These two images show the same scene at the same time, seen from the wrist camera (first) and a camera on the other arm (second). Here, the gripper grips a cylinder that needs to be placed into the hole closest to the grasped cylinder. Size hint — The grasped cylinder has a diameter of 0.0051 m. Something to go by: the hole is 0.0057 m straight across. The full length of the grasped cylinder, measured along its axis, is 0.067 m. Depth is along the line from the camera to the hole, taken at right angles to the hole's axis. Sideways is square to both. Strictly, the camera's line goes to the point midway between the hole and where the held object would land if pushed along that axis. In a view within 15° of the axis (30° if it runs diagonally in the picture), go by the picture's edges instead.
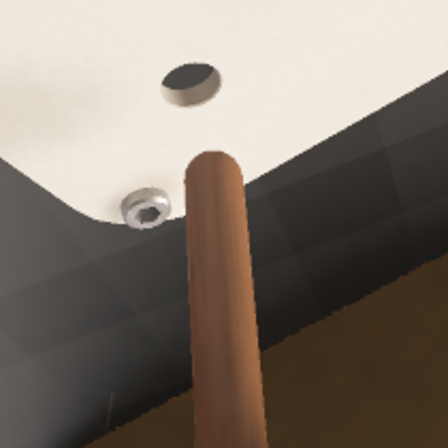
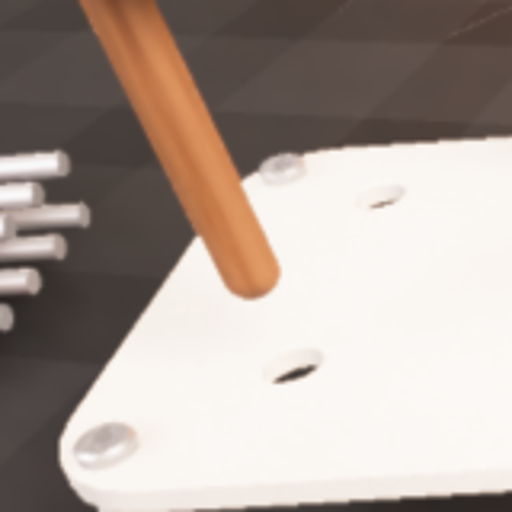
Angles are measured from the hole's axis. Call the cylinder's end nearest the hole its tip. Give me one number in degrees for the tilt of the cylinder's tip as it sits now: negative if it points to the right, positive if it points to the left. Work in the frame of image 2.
-6.3°
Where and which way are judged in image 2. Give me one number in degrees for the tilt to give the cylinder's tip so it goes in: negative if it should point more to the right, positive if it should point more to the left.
+6.3°
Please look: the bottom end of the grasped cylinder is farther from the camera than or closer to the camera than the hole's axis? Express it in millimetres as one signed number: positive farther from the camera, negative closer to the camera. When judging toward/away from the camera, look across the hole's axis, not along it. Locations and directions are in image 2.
-0.4
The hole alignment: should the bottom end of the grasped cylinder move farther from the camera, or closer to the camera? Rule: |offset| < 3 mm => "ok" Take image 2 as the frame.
ok
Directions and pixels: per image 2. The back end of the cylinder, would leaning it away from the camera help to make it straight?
No
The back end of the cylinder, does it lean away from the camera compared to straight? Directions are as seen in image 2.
Yes
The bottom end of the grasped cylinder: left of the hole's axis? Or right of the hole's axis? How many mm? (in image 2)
0.5 mm left
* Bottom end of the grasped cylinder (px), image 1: (212, 156)
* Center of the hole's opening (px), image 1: (190, 86)
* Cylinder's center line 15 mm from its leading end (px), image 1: (222, 305)
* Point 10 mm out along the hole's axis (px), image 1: (216, 168)
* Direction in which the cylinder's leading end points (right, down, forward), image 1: [-0.08, -0.77, 0.63]
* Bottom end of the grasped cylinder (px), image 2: (262, 295)
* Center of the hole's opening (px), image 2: (292, 363)
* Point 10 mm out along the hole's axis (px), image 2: (262, 274)
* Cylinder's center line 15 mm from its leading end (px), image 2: (190, 148)
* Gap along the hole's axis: 8.1 mm
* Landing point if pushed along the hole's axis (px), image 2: (287, 367)
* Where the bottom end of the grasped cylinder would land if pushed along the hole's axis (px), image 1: (191, 91)
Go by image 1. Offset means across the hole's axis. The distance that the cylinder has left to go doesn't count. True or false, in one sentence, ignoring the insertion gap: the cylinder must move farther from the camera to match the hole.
False, it must not move farther from the camera.
